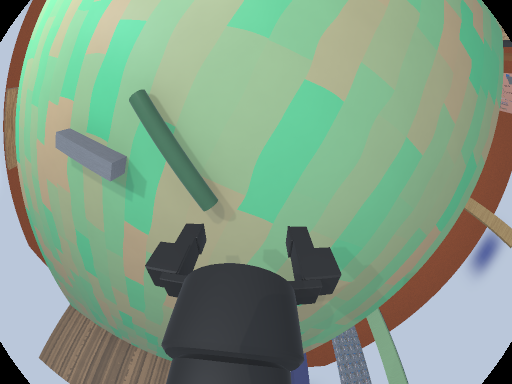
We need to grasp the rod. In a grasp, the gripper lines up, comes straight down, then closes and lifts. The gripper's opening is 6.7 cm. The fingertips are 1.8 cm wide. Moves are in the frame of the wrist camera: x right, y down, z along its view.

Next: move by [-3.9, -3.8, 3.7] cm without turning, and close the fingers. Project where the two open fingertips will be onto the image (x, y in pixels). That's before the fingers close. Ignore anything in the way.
[179, 187] and [241, 188]

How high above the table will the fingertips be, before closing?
0.6 cm

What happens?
It's held firmly, and lifts cleanly.

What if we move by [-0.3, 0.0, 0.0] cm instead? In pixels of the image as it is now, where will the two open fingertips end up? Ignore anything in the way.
[202, 231] and [283, 234]
